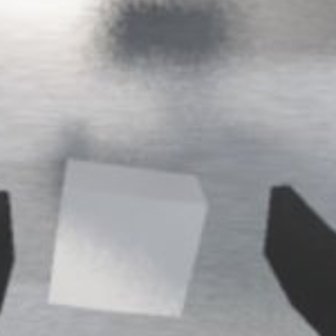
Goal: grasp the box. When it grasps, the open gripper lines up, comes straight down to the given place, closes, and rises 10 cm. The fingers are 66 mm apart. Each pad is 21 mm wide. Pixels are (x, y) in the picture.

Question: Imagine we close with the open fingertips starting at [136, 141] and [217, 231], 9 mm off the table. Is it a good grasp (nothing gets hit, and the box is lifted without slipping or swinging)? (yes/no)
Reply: no
